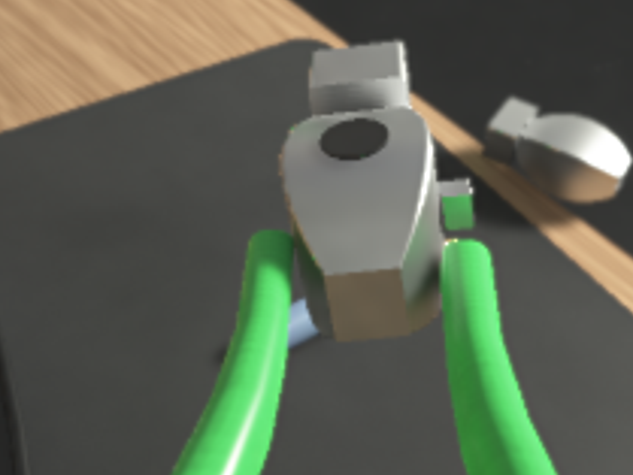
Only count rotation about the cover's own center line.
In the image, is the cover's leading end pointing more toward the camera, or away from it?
Away

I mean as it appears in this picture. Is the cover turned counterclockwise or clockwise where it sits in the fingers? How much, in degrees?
Counterclockwise, 11°

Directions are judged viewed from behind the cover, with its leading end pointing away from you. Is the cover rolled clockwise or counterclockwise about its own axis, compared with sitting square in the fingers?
Counterclockwise
